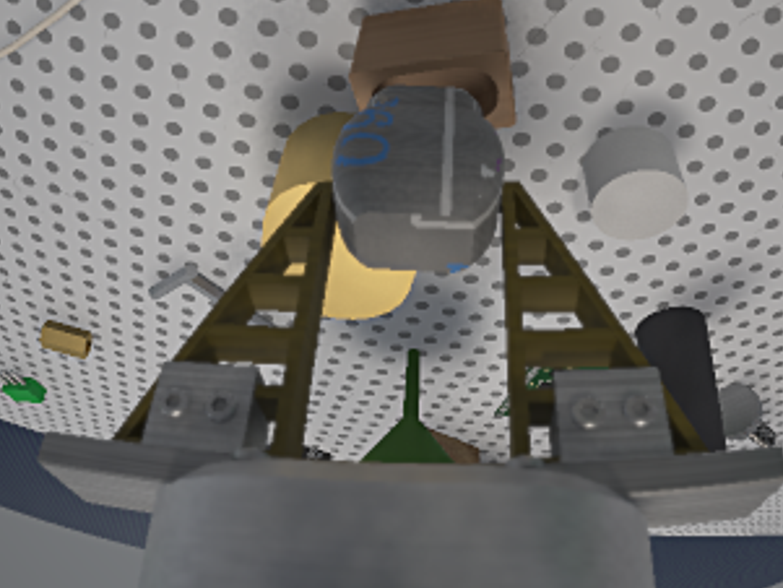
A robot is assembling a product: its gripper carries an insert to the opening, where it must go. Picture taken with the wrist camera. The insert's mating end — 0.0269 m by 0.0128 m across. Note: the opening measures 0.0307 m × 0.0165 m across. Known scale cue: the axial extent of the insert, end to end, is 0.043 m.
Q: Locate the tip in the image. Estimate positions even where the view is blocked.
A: [424, 105]
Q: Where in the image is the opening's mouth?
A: [434, 99]
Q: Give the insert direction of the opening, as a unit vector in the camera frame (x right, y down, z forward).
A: [0.00, -0.72, 0.69]
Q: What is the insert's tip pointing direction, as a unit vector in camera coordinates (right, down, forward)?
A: [0.00, -0.72, 0.69]
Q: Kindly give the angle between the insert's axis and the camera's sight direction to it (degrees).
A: 37 degrees
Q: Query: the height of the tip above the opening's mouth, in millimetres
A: 3 mm
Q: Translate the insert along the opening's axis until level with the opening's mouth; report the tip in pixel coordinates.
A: [425, 97]
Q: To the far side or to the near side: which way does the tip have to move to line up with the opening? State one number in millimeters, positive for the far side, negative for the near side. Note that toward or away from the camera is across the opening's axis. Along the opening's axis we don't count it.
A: 0
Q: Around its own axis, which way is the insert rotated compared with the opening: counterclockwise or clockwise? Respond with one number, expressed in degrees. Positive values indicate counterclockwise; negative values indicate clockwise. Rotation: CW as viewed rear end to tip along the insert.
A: -13
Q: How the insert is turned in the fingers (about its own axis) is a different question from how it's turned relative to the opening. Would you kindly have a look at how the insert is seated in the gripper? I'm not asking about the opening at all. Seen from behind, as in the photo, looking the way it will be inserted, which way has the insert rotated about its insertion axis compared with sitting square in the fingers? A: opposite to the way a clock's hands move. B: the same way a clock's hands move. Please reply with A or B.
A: B
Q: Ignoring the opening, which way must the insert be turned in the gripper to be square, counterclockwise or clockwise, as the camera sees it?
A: It must be turned counterclockwise in the gripper.
